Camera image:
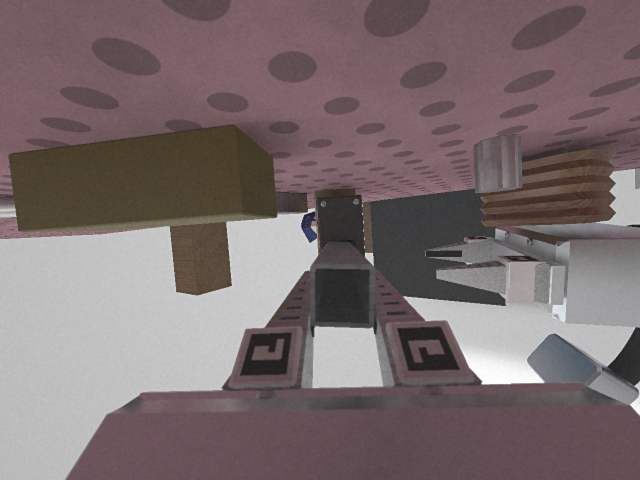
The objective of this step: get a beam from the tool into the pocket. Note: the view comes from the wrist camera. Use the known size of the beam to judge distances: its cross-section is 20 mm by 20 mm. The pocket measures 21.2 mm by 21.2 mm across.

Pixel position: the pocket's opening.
(343, 252)
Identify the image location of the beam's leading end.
(338, 253)
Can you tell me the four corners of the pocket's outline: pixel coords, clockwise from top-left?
(330, 241), (355, 239), (356, 263), (332, 265)
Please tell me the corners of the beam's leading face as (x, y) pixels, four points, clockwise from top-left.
(327, 241), (350, 241), (350, 265), (326, 265)
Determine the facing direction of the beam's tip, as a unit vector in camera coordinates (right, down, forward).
[0.07, -0.04, 1.00]
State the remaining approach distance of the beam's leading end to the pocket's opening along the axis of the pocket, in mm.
Unclear from nearly end-on: roughly 0 to 19 mm. A look from the side would settle it.
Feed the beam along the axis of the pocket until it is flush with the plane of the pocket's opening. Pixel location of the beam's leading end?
(338, 253)
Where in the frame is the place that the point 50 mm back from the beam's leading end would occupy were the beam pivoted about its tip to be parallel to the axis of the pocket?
(347, 261)
